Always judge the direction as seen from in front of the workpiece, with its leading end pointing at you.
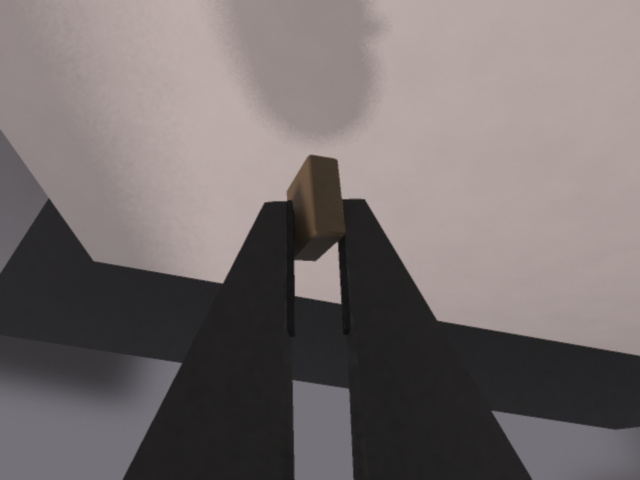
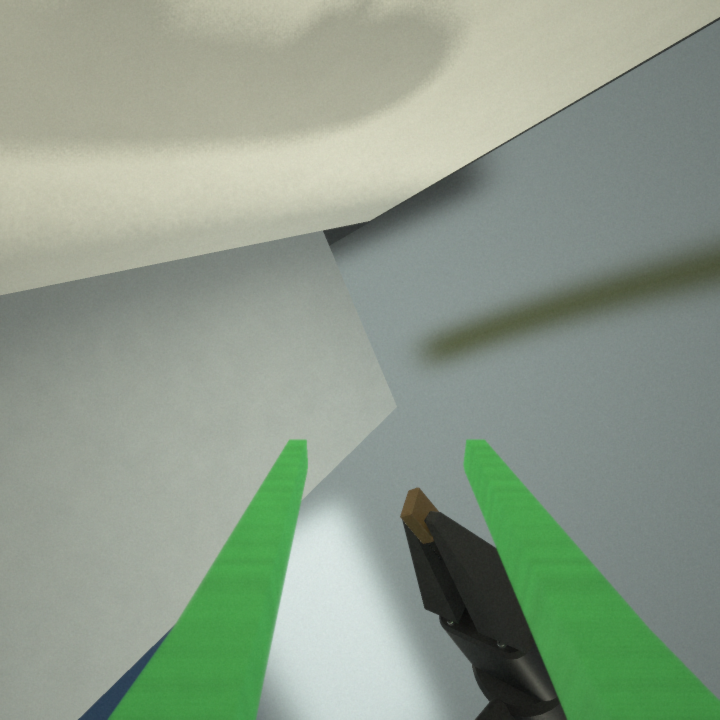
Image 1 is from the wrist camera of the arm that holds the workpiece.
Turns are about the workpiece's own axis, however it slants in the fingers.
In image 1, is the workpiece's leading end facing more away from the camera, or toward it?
Away
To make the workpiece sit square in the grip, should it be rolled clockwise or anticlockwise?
Clockwise
